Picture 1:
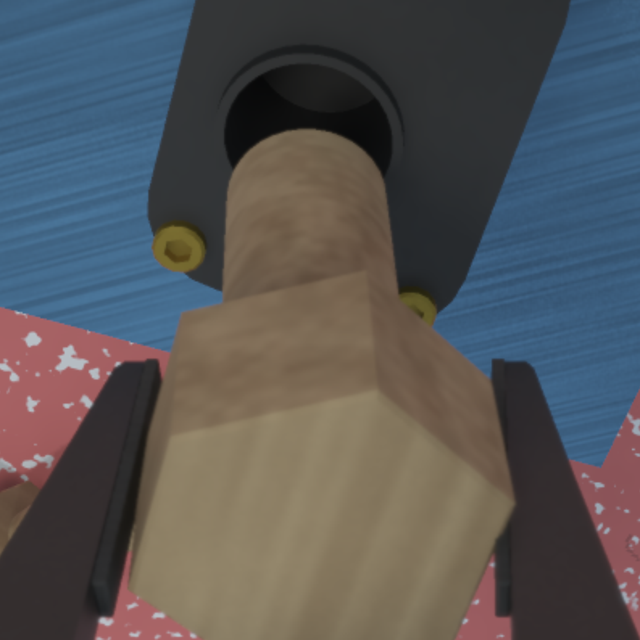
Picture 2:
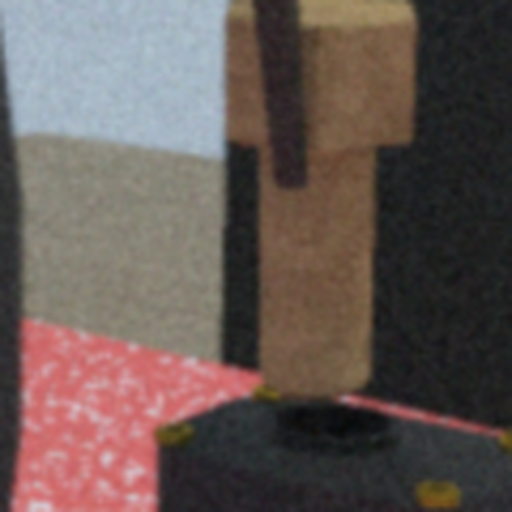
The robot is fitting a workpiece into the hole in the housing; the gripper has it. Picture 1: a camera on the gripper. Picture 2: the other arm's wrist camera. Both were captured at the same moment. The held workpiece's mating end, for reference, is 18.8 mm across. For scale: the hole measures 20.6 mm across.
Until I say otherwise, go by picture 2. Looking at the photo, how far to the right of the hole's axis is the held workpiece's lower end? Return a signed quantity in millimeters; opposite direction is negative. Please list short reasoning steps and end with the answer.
Tip at [314, 385], hole at [334, 420]
Gap along the axis ≈ 5.9 mm
Pushed straight in, it lands at [313, 418]
Its miss has a component of 21.8 px left
Scale that way ≈ 5.76 px/mm
Offset = 21.8 / 5.76 = 3.8 mm
Answer: -3.8

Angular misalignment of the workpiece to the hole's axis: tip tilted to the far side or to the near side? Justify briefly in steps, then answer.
If it were straight, the workpiece would be seen about 74° from end-on
It's seen about 68° from end-on
Its tail end leans 74 - 68 = 6° to the near side, so its tip points to the far side
Answer: far side

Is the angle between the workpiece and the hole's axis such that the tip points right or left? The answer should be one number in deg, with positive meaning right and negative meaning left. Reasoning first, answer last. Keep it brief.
Tip at [314, 385]
50 mm back along its center line: [318, 101]
If it were straight, that would be at [325, 96]
The difference has a component of 6.3 px left
At about 6.07 px/mm, that's 6.3 / 6.07 = 1.0 mm
Its tail end leans asin(1.0 / 50) = 1° that way, so its tip points right
Answer: 1

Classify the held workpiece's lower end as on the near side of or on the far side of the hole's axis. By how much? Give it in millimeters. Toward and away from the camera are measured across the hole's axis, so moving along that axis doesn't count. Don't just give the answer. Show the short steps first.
Picture 2: tip at [314, 385], hole at [334, 420]
Picture 1: tip at [306, 193], hole at [308, 142]
Let g be the gap along the axis, d the offset away from picture 2's camera, and s the offset to the right in picture 2
s ≈ -3.8 mm
In picture 2 it looks 5.9 mm out along the axis: 0.95 g + 0.3 d = 5.9
In picture 1 it looks 0.9 mm across the axis (right is positive): -0.92 d - 0.4 s = 0.9
Solving: g = 6.0 mm, d = 0.7 mm
Answer: far side, 0.7 mm
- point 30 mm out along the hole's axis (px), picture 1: [285, 268]
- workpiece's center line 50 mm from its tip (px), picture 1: [316, 445]
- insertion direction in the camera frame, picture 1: [0.00, -0.58, 0.82]
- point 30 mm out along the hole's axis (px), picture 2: [341, 250]
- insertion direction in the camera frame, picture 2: [-0.03, 0.97, 0.23]
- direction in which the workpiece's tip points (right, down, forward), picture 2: [-0.01, 0.95, 0.33]
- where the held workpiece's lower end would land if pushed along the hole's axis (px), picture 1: [310, 170]

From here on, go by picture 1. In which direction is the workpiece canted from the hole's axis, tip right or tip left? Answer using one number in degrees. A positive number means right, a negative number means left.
-6

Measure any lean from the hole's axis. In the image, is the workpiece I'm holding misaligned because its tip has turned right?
No

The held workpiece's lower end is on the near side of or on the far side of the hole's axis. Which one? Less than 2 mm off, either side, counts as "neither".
far side

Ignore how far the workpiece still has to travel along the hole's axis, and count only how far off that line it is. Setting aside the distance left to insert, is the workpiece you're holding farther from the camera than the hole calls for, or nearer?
Farther
